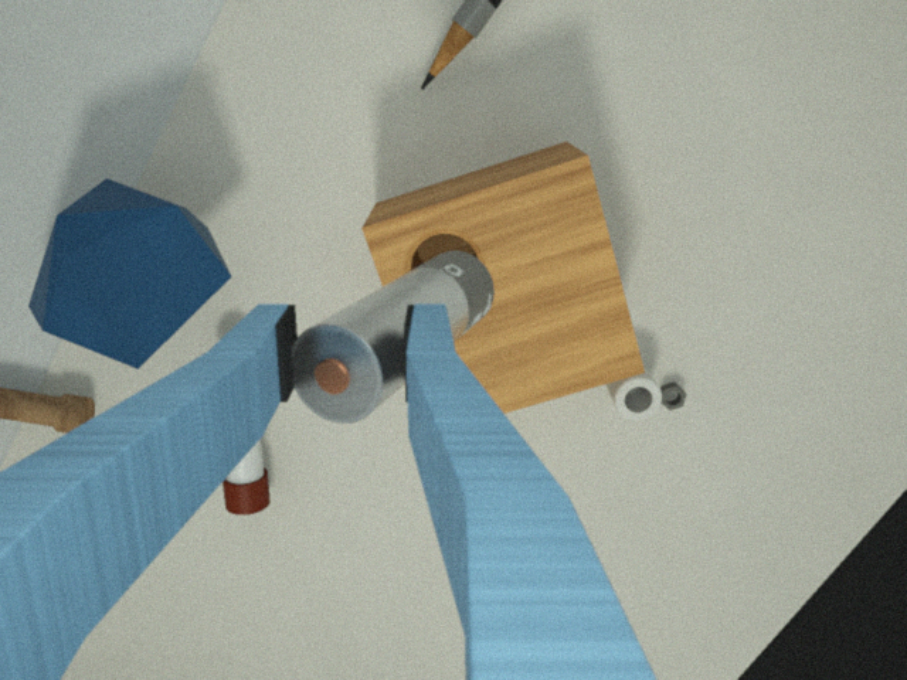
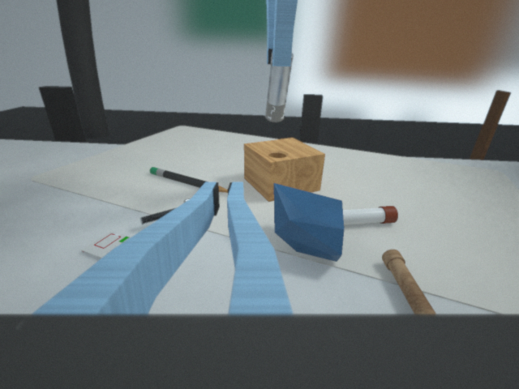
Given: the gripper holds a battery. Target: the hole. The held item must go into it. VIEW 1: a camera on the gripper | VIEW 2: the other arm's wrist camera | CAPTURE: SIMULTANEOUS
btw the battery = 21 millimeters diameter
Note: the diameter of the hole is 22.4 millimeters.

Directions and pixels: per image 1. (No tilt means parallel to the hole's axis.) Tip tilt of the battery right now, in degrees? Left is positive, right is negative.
-20.8°
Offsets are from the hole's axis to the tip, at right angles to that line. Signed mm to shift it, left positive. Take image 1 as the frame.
4.1 mm
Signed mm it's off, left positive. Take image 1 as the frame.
-4.1 mm
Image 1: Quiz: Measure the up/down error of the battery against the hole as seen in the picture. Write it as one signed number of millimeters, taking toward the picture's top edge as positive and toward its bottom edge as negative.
+5.0 mm
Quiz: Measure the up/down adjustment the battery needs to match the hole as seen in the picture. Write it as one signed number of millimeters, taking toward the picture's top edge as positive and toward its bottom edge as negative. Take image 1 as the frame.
-5.0 mm
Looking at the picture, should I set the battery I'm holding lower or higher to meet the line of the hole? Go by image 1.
lower
